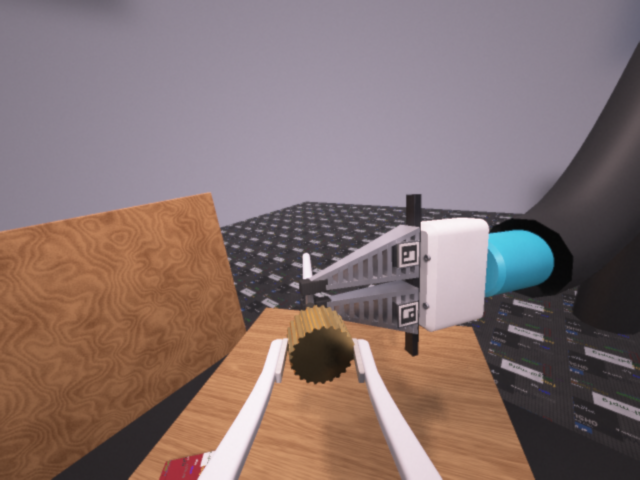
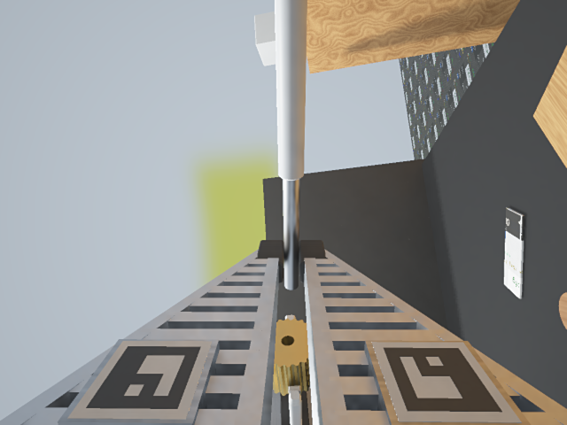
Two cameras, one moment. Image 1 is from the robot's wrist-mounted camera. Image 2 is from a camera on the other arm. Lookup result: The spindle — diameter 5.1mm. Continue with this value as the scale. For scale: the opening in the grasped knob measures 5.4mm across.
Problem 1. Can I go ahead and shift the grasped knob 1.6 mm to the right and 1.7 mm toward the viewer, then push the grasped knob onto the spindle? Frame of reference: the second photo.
No. That move goes the wrong way. Tilt the grasped knob's tail end 4° to the left and 7° away from the viewer, pivoting on its leading end. Shift the grasped knob 1.6 mm to the right and 1.7 mm away from the viewer. Then push it straight on.
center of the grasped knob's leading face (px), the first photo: [315, 331]
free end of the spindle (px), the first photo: [310, 306]
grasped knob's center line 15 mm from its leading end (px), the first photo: [322, 354]
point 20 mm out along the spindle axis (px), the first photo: [311, 325]
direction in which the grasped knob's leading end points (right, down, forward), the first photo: [-0.20, -0.23, 0.95]
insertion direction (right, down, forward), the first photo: [-0.07, -0.17, 0.98]
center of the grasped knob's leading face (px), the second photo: [287, 340]
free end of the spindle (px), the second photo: [291, 284]
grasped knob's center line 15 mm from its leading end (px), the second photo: [290, 367]
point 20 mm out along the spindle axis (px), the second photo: [291, 322]
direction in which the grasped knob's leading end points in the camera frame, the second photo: [-0.09, -0.90, -0.43]
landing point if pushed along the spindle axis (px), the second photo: [287, 288]
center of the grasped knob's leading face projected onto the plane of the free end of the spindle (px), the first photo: [312, 303]
